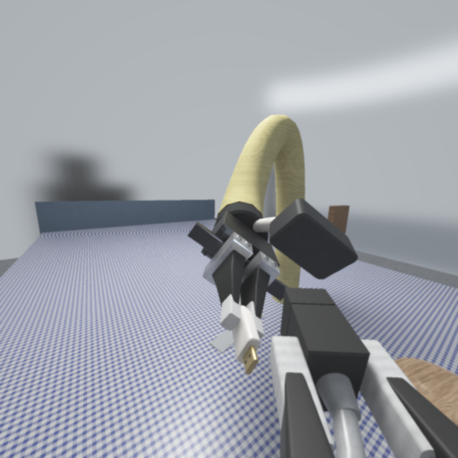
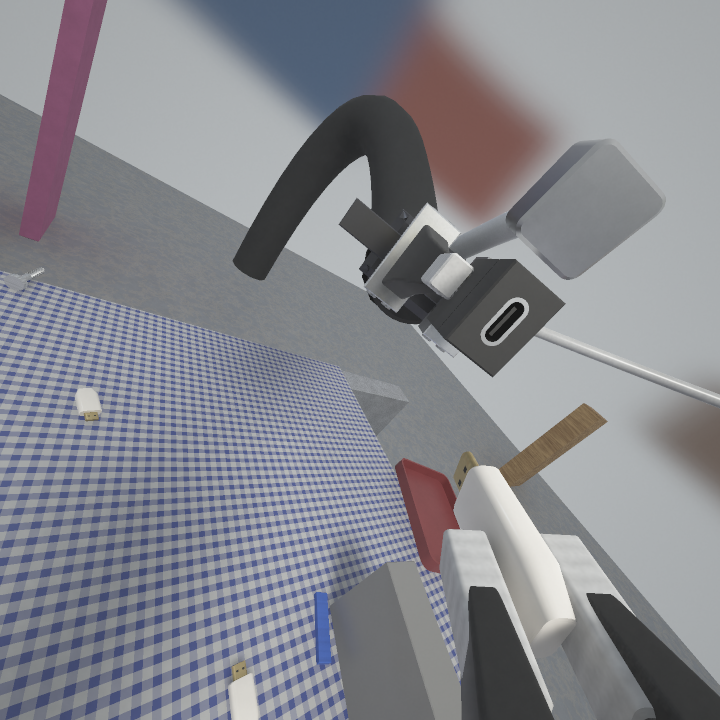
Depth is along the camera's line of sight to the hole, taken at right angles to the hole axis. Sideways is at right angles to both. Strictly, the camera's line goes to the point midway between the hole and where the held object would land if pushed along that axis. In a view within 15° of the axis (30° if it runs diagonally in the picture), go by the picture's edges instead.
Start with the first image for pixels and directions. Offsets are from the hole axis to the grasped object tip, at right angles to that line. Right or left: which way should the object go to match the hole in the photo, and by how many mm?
Right, 21.6 mm

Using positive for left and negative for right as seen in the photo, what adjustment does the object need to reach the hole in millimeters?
-21.6 mm

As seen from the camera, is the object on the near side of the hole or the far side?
far

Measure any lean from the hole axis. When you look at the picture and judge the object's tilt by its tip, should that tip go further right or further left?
The tip should go further left.
